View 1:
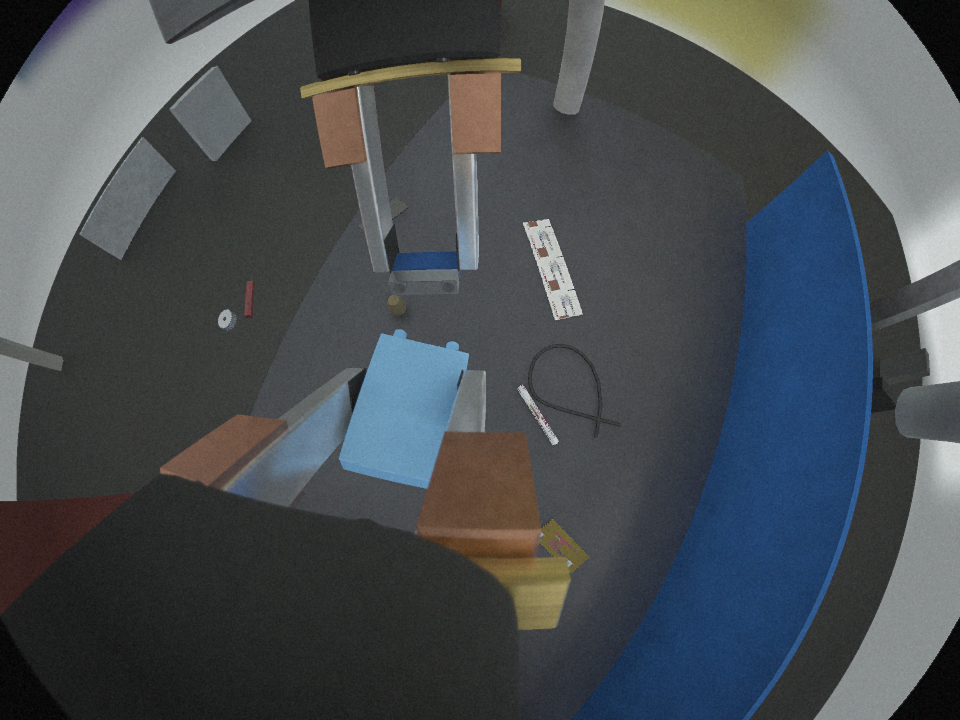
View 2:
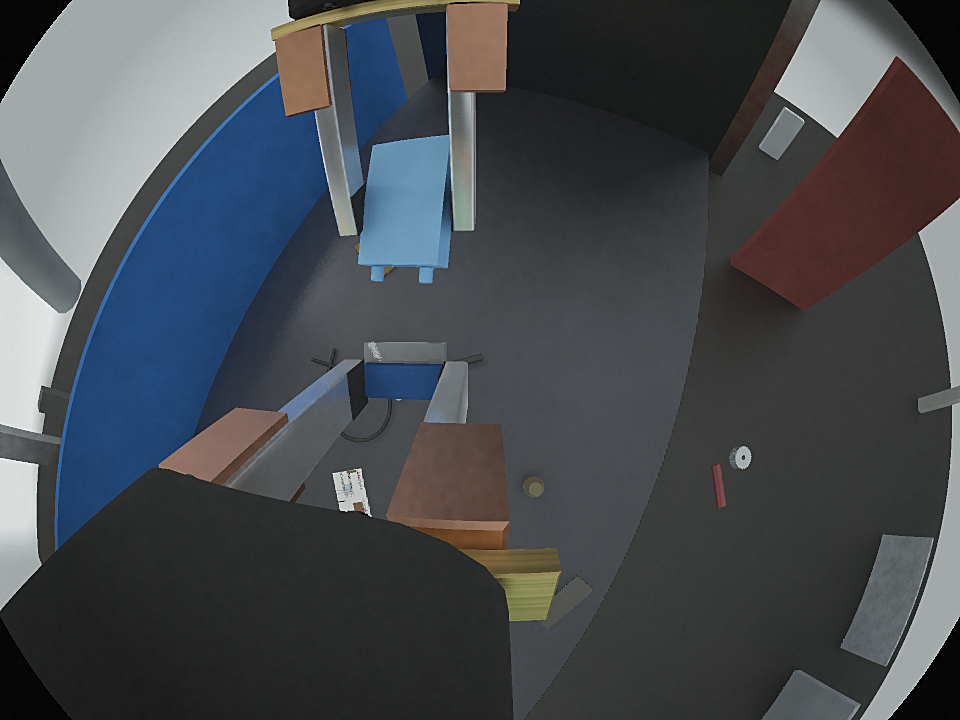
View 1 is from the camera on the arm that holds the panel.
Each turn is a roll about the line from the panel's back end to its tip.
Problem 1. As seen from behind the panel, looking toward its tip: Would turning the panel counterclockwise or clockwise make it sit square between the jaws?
counterclockwise
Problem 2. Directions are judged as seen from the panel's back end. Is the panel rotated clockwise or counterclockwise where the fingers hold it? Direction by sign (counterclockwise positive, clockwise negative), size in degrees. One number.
-15
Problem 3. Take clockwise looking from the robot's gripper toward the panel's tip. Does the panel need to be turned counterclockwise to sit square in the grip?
yes
